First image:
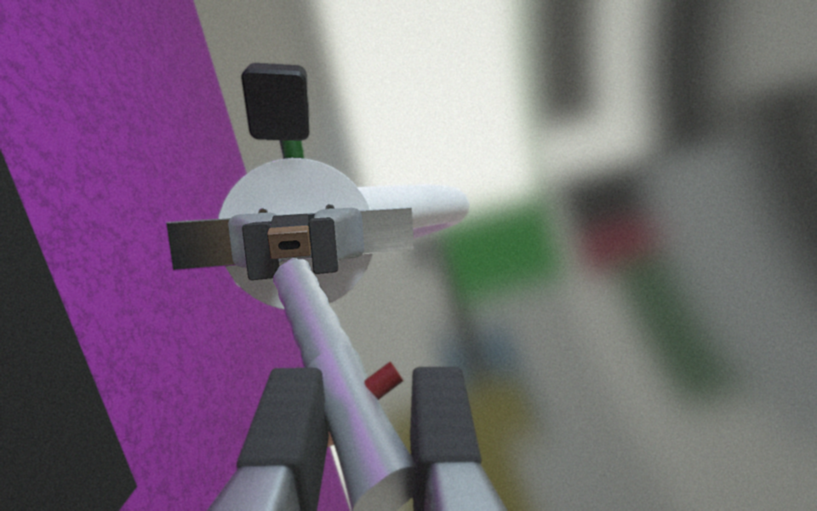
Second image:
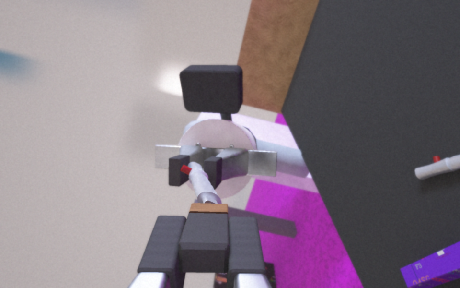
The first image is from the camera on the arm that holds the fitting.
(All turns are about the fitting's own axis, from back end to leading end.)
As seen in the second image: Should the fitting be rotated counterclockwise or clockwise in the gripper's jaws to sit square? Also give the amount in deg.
counterclockwise, 26°

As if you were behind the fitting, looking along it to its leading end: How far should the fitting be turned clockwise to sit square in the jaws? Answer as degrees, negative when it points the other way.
26

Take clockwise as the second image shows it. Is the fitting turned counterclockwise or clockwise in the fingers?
clockwise
